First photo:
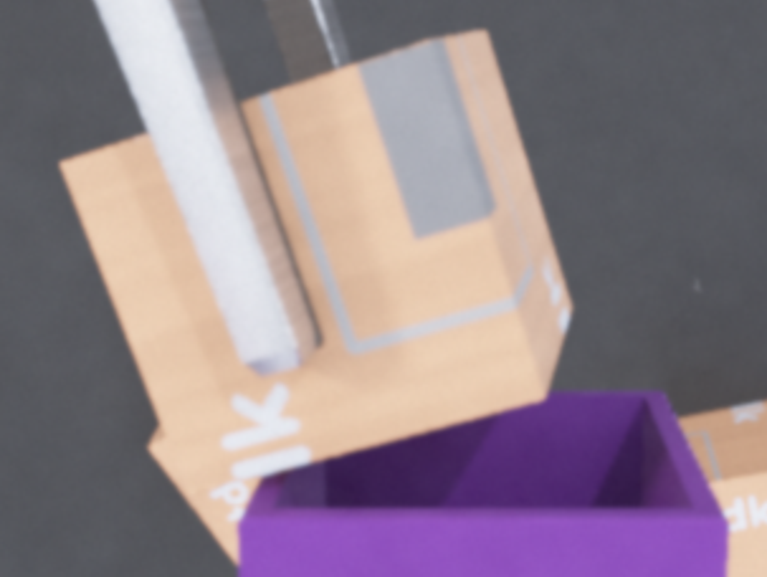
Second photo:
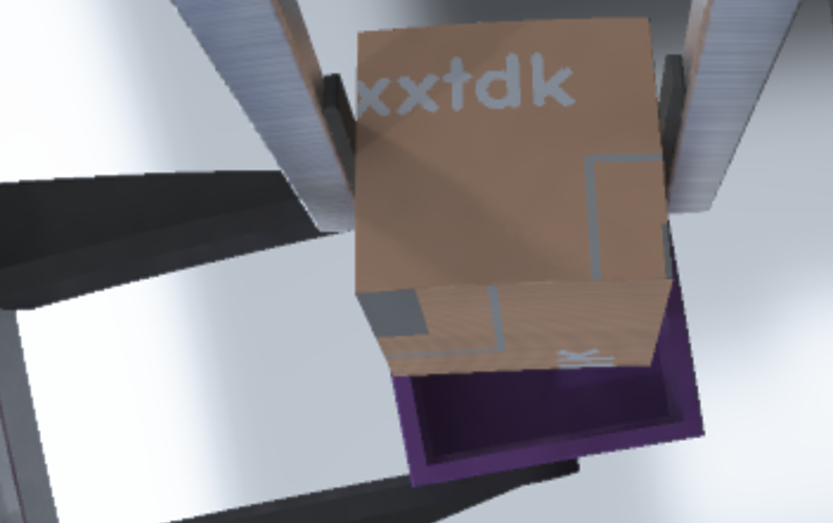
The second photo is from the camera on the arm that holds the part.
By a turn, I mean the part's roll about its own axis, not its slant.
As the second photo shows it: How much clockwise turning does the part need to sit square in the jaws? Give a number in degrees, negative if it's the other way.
0
